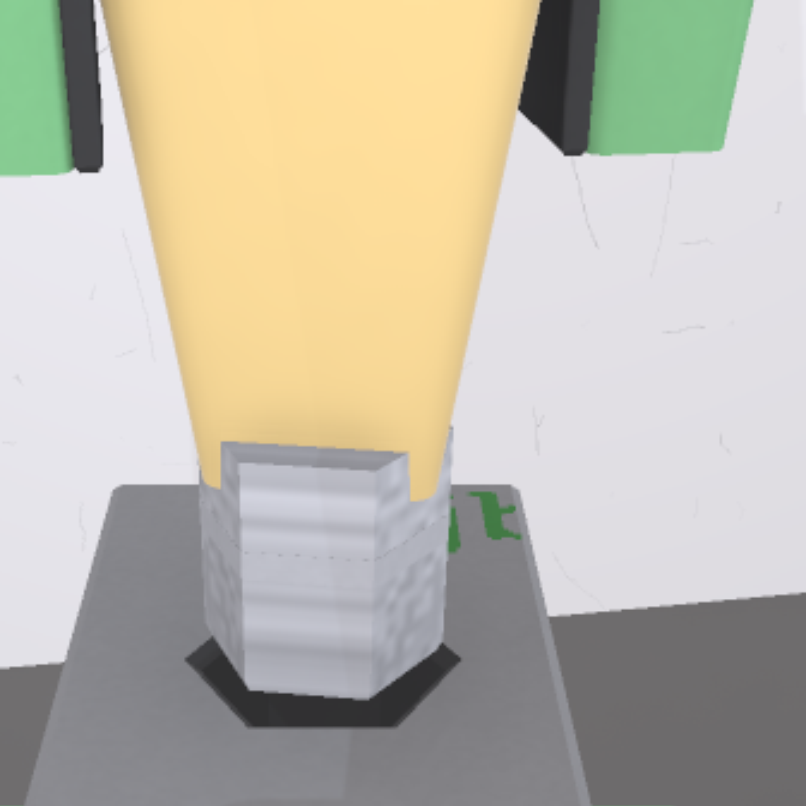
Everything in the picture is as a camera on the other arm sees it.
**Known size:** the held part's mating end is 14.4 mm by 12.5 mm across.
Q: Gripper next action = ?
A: Turn the held part 8° counterclockwise, as seen from its back end. Then guide it straight in.
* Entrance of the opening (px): (323, 659)
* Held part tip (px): (322, 641)
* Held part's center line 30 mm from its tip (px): (324, 130)
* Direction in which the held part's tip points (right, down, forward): [-0.01, 0.85, 0.52]
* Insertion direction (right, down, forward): [0.00, 0.85, 0.52]
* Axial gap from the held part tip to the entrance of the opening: 1.3 mm
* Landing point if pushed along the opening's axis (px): (323, 659)
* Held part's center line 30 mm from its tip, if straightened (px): (320, 131)
